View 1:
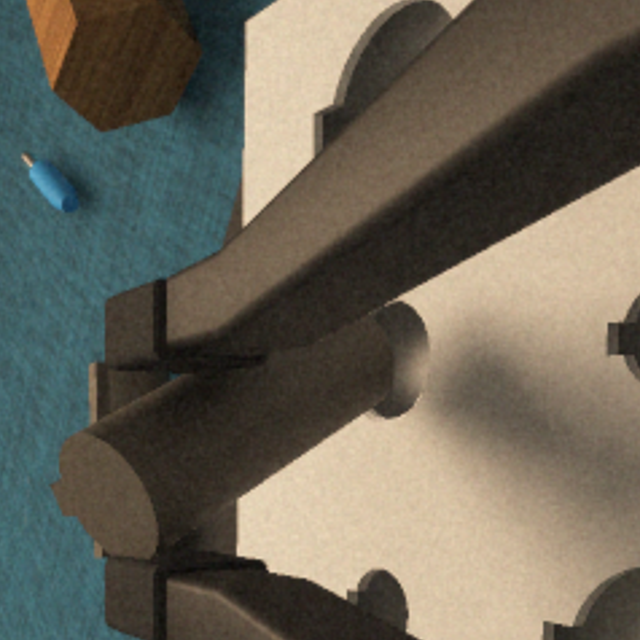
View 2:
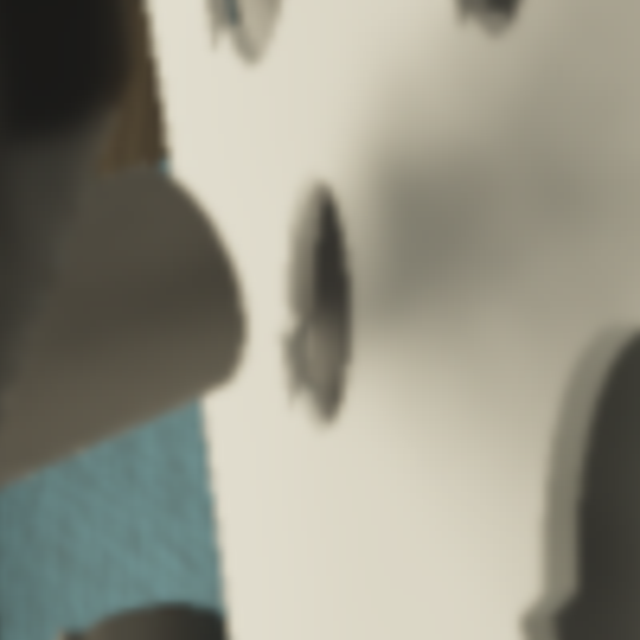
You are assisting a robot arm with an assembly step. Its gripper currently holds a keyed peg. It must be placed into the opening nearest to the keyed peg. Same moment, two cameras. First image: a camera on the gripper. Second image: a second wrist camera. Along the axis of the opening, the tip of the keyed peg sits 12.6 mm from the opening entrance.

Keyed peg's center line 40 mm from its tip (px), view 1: (159, 467)
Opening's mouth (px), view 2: (317, 302)
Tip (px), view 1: (343, 354)

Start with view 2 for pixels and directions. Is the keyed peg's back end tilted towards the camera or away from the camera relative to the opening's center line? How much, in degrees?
Towards, 22 degrees

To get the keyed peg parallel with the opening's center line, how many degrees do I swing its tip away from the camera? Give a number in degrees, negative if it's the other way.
-22
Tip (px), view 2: (173, 279)
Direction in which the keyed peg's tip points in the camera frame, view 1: [0.70, -0.43, 0.57]

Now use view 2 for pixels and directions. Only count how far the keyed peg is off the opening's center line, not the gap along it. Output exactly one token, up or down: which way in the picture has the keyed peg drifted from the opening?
up

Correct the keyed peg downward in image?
Yes

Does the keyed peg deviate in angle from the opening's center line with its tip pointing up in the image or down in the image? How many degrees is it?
Up, 18 degrees

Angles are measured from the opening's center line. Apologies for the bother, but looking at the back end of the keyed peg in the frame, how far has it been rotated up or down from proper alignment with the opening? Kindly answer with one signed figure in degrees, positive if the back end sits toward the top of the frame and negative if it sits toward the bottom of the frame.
-18°
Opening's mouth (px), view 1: (385, 359)

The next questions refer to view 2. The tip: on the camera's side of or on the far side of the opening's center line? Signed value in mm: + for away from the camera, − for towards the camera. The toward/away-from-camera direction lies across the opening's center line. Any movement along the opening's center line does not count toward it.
-5

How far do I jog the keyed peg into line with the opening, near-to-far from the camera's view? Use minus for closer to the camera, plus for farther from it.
+5 mm
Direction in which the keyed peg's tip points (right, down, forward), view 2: [0.87, -0.34, 0.34]
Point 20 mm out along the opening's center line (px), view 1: (285, 353)
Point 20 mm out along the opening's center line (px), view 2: (69, 310)
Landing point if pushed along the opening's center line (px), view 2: (331, 274)
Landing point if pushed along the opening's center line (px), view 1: (406, 358)
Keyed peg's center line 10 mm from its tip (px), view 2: (66, 323)

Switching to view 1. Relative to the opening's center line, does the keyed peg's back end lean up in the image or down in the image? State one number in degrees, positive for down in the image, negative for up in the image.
24

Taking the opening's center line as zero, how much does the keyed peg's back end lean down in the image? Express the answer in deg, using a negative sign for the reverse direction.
24
